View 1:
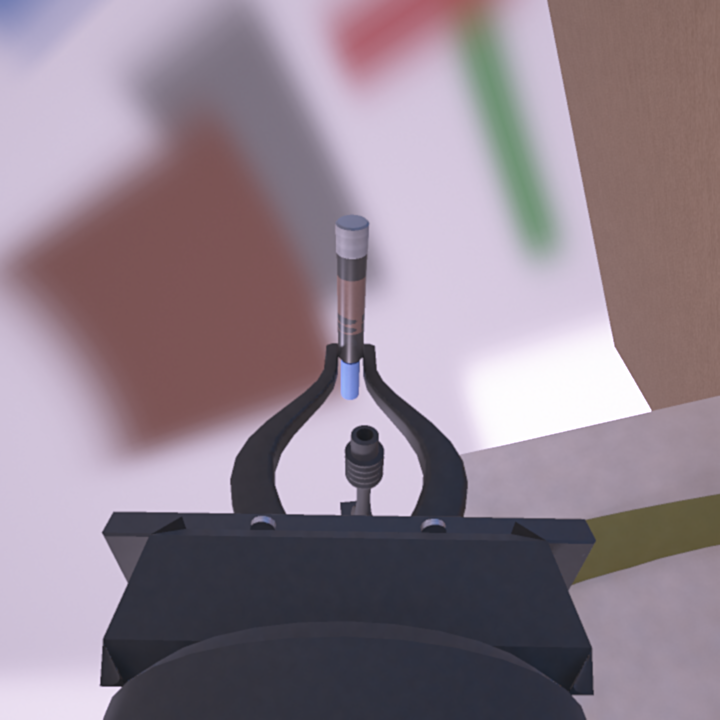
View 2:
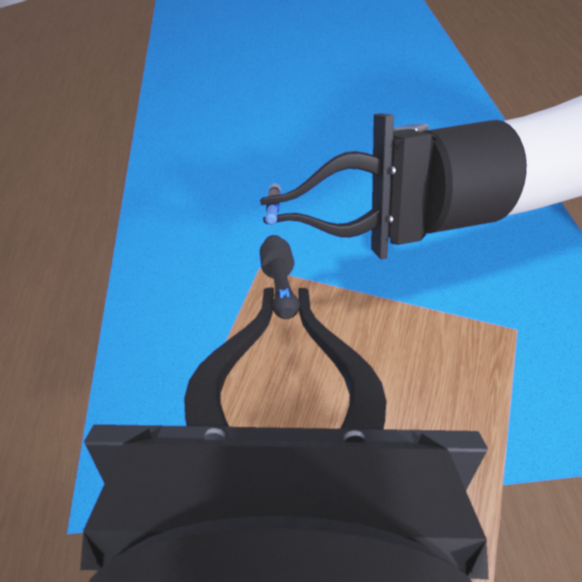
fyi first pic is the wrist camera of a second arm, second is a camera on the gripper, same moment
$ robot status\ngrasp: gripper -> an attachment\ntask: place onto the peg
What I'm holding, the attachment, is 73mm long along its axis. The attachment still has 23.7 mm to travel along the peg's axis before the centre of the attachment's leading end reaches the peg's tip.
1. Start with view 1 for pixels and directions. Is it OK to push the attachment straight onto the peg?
Not yet. Swing the attachment's tail end 6.7° away from the camera, pivoting on its leading end. Move the attachment 6.9 mm left and 1.6 mm away from the camera. Then guide it straight on.
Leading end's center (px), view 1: [364, 434]
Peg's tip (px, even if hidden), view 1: [350, 395]
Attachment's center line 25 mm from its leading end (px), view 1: [364, 470]
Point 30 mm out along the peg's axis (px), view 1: [349, 439]
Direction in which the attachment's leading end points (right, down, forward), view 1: [-0.01, -0.80, -0.59]
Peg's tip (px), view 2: [271, 220]
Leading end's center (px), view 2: [273, 244]
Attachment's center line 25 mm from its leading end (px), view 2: [277, 262]
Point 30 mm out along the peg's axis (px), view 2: [268, 238]
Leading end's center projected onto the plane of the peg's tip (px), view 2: [275, 229]
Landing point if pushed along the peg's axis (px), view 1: [366, 399]
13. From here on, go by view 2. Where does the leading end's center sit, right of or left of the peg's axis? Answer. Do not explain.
Right
